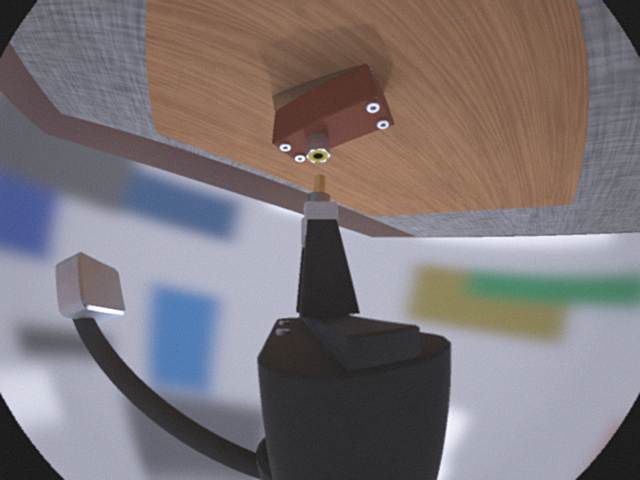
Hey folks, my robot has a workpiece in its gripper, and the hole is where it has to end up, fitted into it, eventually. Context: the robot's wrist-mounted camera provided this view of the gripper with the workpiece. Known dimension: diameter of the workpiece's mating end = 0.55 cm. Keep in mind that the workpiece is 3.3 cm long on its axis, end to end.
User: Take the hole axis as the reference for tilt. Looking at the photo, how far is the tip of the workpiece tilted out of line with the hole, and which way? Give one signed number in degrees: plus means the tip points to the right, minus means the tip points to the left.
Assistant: 6°
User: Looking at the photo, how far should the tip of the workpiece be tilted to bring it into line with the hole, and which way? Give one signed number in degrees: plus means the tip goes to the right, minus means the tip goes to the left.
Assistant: -6°
